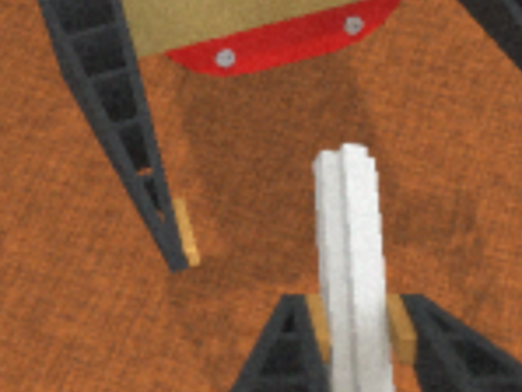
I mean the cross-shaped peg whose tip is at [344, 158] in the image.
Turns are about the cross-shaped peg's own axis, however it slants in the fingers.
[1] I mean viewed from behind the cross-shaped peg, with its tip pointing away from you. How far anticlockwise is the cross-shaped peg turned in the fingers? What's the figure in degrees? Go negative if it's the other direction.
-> -17

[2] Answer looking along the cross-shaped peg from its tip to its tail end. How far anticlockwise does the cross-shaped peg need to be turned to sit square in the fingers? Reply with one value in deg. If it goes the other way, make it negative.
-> -17

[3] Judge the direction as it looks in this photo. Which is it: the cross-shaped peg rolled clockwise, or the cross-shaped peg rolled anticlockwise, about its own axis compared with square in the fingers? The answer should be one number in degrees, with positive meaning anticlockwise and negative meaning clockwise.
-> -17
